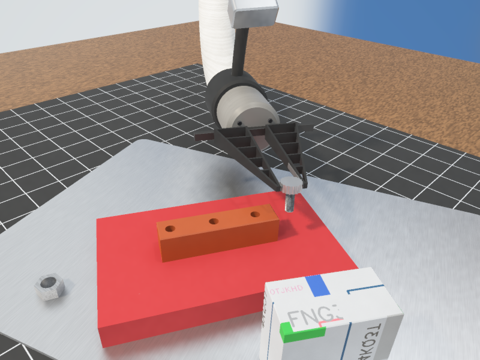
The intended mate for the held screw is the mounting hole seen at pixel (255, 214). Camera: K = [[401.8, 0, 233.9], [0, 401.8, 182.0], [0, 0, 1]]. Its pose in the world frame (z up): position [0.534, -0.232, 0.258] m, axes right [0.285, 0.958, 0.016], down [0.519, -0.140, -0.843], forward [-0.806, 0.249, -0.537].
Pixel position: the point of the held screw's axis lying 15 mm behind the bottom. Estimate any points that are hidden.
(290, 195)

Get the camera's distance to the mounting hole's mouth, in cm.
35.1 cm

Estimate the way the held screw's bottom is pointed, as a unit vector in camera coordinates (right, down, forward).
[0.00, 0.88, 0.47]

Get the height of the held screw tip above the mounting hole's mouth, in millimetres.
2.2

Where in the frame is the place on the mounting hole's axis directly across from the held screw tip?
(255, 212)

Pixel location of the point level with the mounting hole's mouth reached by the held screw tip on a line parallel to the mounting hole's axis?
(289, 212)

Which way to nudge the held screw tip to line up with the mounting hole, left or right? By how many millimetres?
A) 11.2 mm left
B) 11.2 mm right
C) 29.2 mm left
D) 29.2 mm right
C

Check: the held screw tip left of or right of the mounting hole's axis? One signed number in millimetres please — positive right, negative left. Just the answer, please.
29.2

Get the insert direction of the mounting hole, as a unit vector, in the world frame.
[0.00, 0.00, -1.00]

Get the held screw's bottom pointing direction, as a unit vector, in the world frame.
[0.08, 0.00, -1.00]

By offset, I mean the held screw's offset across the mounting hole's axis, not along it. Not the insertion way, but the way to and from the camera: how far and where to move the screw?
7.3 mm closer to the camera

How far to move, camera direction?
7.3 mm toward the camera.

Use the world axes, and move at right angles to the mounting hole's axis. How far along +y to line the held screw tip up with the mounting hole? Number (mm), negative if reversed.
-29.7

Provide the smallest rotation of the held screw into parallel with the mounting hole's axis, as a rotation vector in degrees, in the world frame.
[0, 5, 0]

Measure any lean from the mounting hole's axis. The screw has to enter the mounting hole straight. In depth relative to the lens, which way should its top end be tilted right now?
Toward the lens

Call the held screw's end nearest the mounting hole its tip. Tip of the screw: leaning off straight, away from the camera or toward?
Toward
